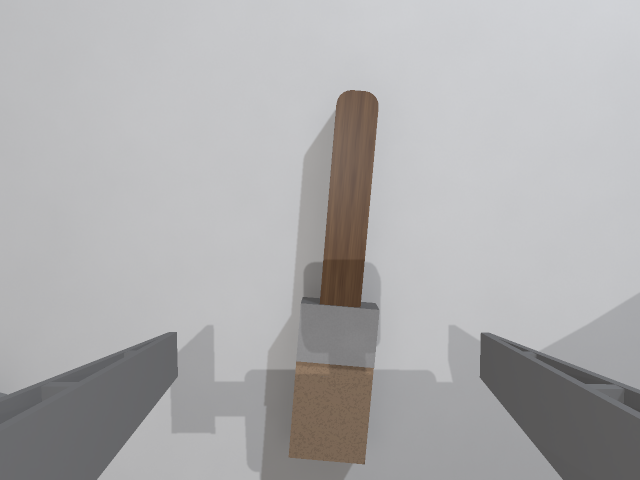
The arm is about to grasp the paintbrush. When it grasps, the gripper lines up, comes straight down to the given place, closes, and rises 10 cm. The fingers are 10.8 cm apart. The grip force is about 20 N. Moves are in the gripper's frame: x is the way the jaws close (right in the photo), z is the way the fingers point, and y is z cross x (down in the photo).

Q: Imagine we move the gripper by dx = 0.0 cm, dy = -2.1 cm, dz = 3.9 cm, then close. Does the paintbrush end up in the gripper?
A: Yes.

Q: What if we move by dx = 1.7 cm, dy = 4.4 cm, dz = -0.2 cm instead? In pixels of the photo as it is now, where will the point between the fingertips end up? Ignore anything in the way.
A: [376, 477]

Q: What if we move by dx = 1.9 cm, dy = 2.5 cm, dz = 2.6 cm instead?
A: [371, 389]

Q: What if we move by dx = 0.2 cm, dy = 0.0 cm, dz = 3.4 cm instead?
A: [332, 326]

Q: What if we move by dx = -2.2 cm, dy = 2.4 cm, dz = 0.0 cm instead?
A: [265, 418]
